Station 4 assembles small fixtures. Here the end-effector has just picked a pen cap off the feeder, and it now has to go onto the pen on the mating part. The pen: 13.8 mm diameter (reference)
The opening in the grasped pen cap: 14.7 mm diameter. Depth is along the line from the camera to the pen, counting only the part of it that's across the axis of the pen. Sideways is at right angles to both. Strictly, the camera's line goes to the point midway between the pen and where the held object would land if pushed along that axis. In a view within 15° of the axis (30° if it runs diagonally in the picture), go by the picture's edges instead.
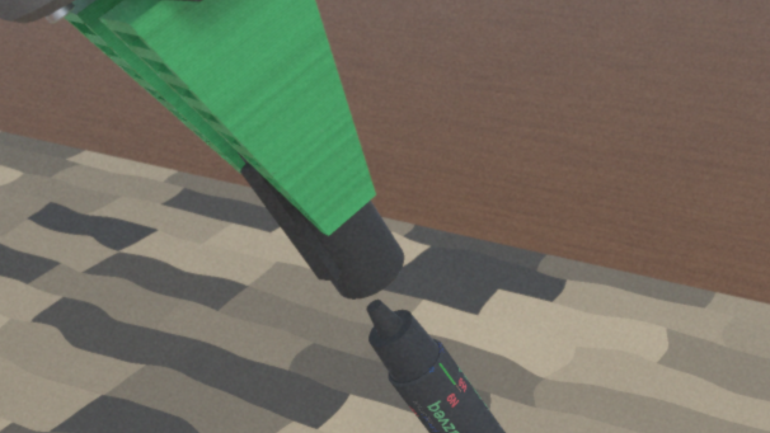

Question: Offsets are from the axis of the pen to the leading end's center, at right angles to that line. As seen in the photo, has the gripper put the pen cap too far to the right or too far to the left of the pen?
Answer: It has put it too far to the right.
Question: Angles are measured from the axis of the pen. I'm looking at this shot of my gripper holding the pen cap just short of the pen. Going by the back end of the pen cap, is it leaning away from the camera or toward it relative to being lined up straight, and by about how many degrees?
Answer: Toward the camera, 7°
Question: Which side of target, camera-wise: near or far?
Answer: Near.
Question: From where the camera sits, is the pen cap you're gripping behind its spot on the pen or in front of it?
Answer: In front
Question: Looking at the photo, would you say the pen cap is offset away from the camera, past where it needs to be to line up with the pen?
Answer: No
